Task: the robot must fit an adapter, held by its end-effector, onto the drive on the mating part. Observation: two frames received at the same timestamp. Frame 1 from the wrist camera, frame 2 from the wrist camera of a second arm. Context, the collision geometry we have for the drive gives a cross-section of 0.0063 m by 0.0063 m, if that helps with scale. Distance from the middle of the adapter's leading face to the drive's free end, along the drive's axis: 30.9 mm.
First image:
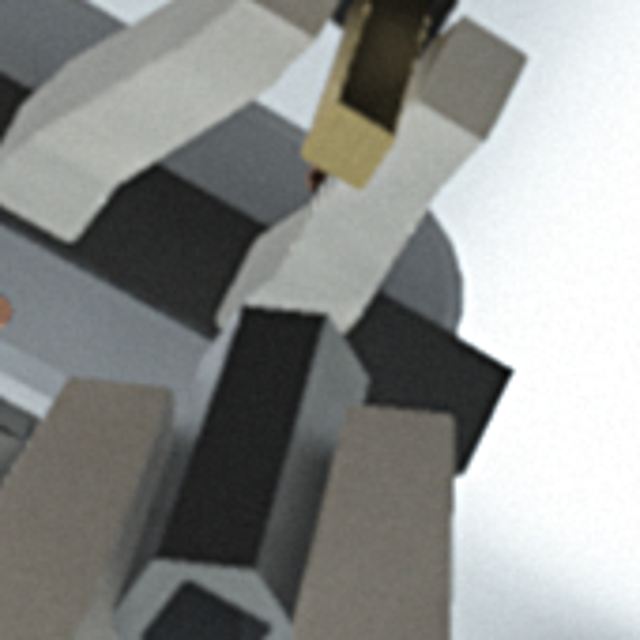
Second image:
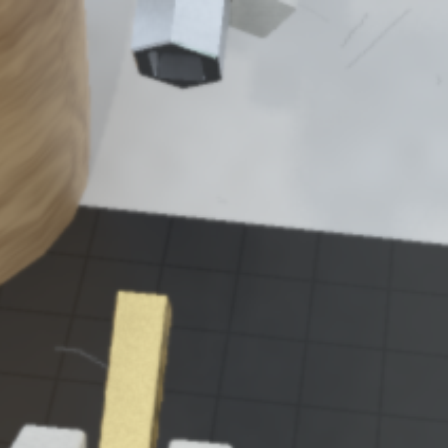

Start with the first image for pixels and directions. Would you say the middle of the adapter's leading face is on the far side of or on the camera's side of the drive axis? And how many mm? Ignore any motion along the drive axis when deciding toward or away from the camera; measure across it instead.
Far side, 2.9 mm
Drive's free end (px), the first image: [348, 147]
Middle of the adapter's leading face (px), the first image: [285, 368]
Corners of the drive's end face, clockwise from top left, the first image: [334, 101], [397, 139], [361, 192], [299, 155]
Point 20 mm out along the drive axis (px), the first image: [312, 263]
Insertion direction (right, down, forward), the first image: [0.09, -0.61, 0.79]
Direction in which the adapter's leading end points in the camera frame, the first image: [0.09, -0.61, 0.79]
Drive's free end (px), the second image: [145, 301]
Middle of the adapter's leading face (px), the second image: [177, 66]
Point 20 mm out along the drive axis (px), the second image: [162, 154]
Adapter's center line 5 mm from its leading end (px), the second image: [181, 30]
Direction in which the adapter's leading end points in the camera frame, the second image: [-0.10, 0.99, -0.13]
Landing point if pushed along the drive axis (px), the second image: [150, 295]
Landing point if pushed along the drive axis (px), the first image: [342, 176]
